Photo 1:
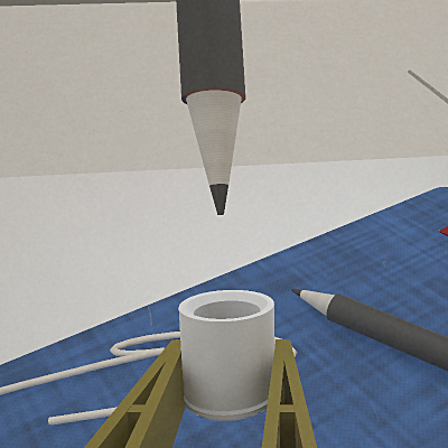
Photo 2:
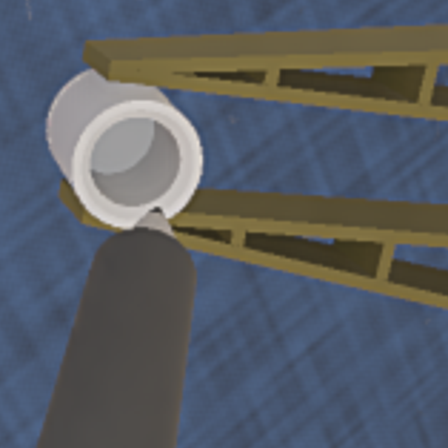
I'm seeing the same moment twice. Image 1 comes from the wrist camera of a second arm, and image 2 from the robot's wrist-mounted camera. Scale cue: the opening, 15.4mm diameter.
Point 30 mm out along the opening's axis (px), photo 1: (222, 175)

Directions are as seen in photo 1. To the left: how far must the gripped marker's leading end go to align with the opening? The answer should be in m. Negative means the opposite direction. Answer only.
-0.0007

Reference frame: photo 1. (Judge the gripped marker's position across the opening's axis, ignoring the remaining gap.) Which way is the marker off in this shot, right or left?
It's off to the left.

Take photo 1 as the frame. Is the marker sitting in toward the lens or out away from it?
out

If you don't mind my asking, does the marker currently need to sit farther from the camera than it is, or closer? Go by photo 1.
closer
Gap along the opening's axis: 0.0209 m

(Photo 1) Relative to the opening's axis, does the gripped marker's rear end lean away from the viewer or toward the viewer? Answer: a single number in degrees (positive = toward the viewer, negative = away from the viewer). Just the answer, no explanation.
-18
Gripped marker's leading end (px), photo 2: (157, 210)
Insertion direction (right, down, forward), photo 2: [-0.29, -0.33, 0.90]
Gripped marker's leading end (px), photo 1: (220, 214)
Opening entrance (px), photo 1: (226, 304)
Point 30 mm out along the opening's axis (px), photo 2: (185, 225)
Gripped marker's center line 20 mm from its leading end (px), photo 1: (215, 128)
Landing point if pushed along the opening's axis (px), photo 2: (126, 169)
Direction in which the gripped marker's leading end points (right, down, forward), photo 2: [0.02, -0.35, 0.94]

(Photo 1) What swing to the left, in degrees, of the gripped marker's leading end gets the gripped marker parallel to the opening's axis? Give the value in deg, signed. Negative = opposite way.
1
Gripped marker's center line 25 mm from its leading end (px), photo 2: (144, 272)
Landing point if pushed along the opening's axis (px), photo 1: (224, 302)
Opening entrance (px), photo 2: (138, 165)
